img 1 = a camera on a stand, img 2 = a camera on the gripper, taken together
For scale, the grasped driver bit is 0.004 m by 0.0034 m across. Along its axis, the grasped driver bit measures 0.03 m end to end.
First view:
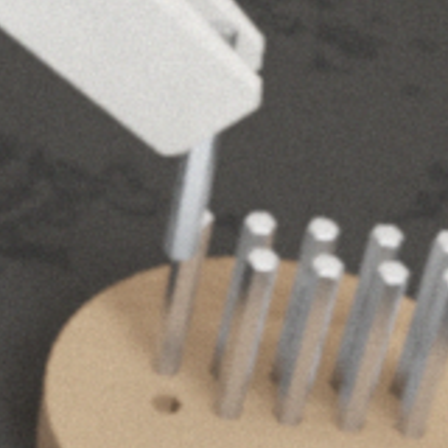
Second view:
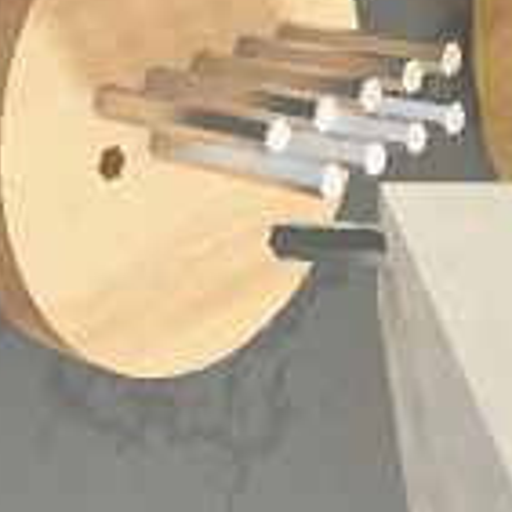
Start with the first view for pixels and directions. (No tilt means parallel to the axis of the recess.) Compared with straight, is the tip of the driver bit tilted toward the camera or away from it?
The tip is tilted 9° toward the camera.
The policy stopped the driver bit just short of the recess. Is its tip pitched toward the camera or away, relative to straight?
Its tip is pitched toward the camera.
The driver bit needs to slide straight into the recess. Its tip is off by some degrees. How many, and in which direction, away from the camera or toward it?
9 degrees, toward the camera.
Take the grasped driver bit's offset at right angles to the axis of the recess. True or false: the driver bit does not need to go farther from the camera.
False
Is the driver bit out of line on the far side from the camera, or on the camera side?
On the camera side, 2.8 mm.
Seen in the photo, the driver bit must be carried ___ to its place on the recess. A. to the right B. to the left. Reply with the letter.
A
